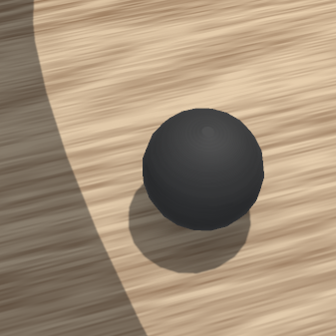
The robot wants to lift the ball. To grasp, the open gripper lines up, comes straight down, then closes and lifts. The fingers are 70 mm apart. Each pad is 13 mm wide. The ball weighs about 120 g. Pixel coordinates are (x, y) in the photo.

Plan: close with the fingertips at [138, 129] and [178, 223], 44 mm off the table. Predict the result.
It slips out of the fingers as they lift.
